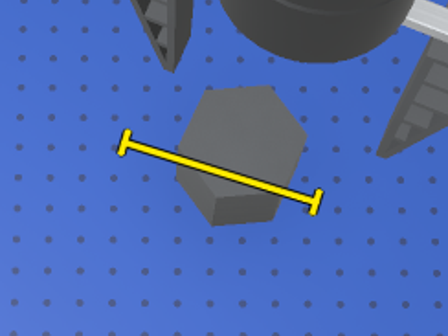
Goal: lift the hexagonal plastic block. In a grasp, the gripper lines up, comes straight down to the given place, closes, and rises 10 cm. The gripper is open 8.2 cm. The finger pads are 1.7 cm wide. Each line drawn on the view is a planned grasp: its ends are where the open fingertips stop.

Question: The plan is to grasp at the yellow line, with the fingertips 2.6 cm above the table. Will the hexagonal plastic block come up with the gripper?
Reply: Yes
